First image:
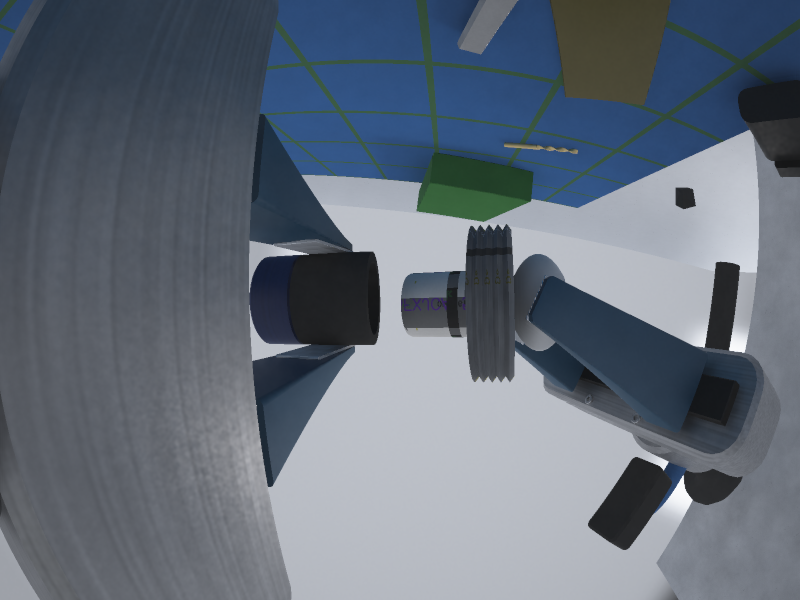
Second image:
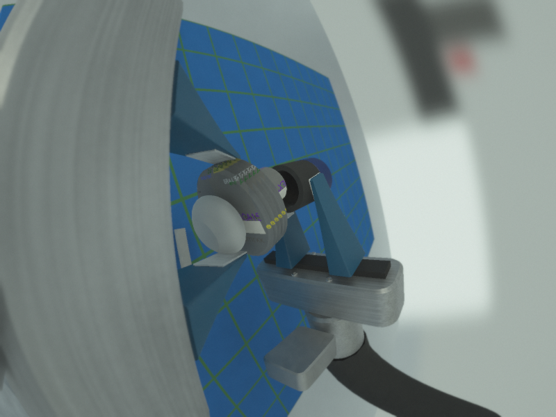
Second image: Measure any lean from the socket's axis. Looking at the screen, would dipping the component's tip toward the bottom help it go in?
Yes

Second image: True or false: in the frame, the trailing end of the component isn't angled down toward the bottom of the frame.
False

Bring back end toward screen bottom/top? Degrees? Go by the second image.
Toward screen top, 14°

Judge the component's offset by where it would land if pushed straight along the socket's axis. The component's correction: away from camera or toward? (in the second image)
Away from the camera.

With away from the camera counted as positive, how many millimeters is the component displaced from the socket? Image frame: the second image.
-4.0 mm

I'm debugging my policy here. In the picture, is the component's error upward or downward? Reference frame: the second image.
Upward

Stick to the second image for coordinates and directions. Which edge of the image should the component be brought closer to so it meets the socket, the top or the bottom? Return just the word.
bottom
